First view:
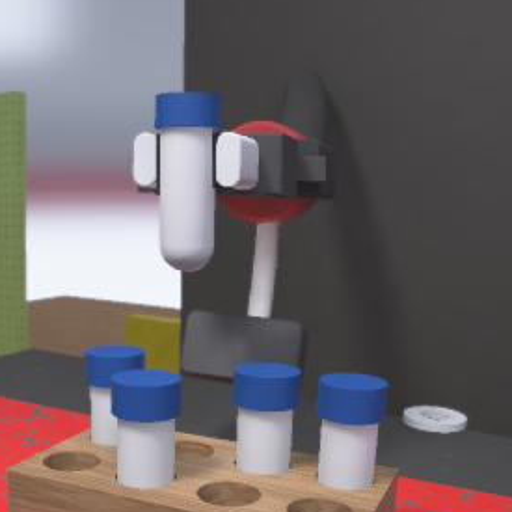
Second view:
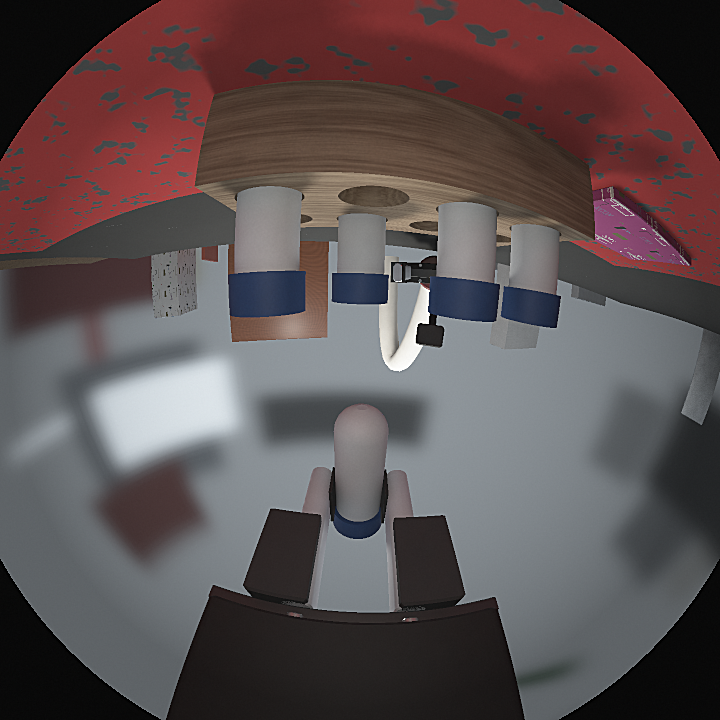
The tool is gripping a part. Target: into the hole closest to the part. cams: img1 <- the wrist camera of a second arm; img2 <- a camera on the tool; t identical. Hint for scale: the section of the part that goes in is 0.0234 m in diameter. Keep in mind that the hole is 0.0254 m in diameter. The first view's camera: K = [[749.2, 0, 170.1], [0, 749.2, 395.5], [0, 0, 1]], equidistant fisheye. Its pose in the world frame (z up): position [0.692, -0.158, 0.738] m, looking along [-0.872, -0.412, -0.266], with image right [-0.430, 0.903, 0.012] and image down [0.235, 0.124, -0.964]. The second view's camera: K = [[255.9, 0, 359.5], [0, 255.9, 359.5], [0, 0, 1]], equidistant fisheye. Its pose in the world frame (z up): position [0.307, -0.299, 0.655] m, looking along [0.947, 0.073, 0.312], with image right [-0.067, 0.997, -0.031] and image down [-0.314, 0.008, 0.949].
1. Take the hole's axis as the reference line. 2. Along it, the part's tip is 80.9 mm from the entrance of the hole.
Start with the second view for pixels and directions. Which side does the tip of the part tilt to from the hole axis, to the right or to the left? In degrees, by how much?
0°
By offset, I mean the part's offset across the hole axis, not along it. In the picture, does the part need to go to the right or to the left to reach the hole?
It needs to go to the right.
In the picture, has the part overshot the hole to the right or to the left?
It has overshot to the left.
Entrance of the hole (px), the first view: [186, 450]
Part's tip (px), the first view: [186, 271]
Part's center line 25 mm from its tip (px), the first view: [187, 213]
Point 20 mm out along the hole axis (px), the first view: [186, 408]
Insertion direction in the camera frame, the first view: [-0.01, 0.96, 0.27]
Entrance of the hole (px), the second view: [373, 197]
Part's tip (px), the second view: [362, 407]
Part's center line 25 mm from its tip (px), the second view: [360, 454]
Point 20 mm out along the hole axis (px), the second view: [372, 250]
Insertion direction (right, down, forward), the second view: [0.03, -0.95, -0.31]
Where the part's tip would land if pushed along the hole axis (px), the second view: [369, 196]
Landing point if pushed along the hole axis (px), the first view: [183, 449]
